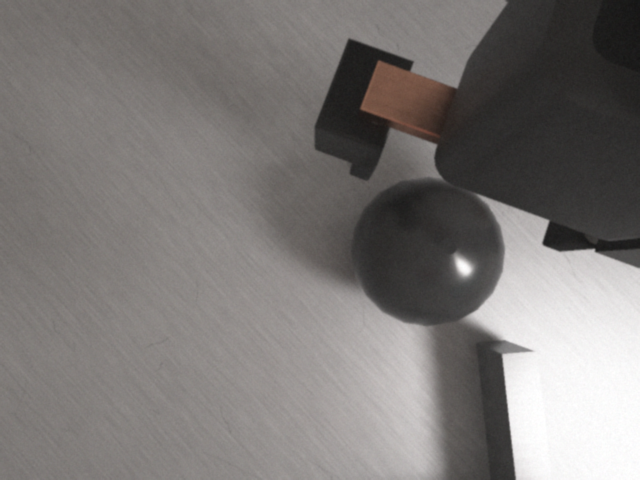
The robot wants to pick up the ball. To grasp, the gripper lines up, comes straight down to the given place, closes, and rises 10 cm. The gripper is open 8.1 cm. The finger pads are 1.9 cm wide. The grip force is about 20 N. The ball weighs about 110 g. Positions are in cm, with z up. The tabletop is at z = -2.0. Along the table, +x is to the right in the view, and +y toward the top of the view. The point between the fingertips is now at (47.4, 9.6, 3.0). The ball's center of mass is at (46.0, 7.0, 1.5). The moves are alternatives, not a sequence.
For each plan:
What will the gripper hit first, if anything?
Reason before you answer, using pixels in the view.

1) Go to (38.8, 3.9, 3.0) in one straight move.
Path of the gripper's tip: (462, 190) to (268, 320)
Height above the table: 5.0 cm to 5.0 cm
After 2.2 cm, a finger hits the ball at (501, 270).
Answer: The ball

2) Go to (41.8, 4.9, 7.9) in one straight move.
Path of the gripper's tip: (462, 190) to (344, 307)
Height above the table: 5.0 cm to 9.9 cm
Nothing is in the way.
Answer: Nothing
